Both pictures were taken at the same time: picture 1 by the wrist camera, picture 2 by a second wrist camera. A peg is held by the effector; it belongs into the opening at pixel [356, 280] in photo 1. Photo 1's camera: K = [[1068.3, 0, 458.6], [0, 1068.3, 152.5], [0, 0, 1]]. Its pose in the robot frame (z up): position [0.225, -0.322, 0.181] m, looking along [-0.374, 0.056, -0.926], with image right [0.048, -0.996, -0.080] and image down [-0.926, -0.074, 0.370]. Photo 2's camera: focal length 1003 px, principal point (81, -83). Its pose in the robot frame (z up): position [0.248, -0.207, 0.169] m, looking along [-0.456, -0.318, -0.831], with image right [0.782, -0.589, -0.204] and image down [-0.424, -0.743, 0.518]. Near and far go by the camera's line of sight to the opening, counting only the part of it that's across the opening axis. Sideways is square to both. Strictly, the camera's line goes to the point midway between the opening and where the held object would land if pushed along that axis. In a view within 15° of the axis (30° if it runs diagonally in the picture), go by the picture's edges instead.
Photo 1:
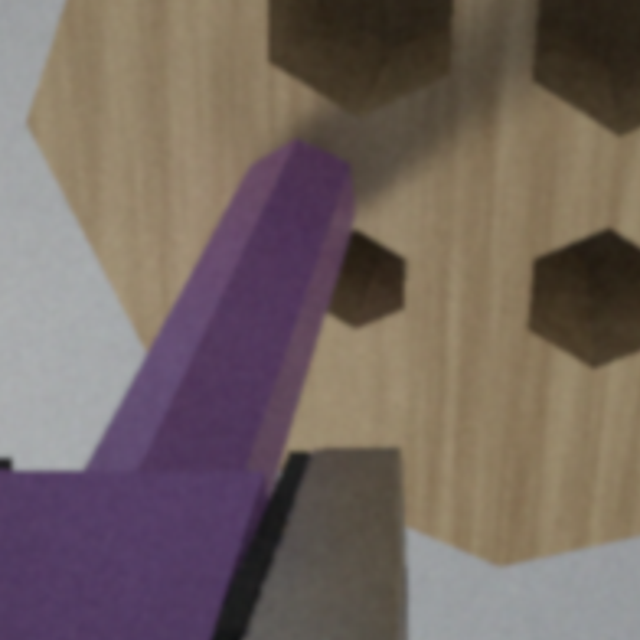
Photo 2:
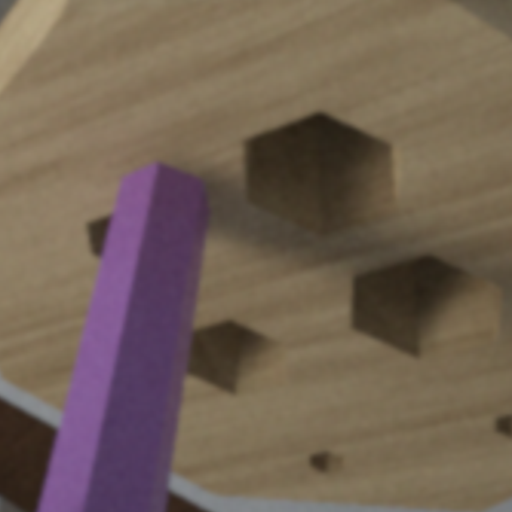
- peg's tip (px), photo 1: (302, 191)
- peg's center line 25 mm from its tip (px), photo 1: (258, 298)
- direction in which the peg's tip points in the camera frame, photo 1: [0.05, -0.41, 0.91]
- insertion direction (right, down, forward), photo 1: [0.08, -0.37, 0.93]
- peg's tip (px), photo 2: (166, 194)
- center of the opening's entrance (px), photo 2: (127, 242)
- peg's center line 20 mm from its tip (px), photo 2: (143, 307)
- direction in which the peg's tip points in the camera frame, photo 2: [0.22, -0.56, 0.80]
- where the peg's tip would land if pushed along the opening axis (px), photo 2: (166, 192)
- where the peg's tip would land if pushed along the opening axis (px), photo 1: (303, 189)
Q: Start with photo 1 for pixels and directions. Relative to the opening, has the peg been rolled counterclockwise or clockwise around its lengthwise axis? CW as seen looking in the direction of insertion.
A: counterclockwise
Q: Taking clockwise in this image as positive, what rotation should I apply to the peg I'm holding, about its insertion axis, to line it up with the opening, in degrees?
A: +5°
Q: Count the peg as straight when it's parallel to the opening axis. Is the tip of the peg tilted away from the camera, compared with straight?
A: No
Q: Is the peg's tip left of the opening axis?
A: yes
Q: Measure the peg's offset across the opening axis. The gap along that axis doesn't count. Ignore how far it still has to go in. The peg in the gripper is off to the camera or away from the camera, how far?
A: To the camera, 9.1 mm.
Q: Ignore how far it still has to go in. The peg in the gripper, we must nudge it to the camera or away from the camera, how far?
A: Away from the camera, 9.1 mm.
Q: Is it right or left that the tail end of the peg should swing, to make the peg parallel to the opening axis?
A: left
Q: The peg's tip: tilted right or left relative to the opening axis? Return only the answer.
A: left
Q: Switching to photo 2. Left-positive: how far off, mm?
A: -4.5 mm
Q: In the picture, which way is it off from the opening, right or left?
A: right
